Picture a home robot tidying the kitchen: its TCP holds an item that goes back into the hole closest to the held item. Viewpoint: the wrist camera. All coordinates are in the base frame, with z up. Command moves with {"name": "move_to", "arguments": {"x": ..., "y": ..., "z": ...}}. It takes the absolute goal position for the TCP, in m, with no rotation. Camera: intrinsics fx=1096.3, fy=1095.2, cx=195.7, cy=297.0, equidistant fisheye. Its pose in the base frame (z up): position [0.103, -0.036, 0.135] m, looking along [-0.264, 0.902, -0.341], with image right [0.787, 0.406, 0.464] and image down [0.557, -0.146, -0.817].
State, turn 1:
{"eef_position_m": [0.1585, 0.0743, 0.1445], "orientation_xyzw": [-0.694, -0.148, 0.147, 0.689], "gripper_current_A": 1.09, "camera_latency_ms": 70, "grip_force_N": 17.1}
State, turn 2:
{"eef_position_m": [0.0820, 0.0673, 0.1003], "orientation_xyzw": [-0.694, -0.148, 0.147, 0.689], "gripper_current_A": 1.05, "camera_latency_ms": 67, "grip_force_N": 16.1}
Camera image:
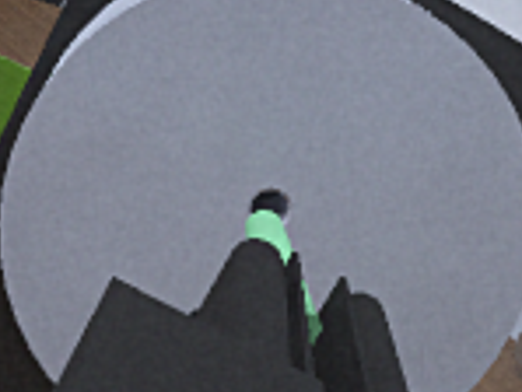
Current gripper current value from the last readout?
1.05 A
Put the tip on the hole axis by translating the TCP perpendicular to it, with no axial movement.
{"name": "move_to", "arguments": {"x": 0.0833, "y": 0.0680, "z": 0.1005}}
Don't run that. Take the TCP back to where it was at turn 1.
{"name": "move_to", "arguments": {"x": 0.1585, "y": 0.0743, "z": 0.1445}}
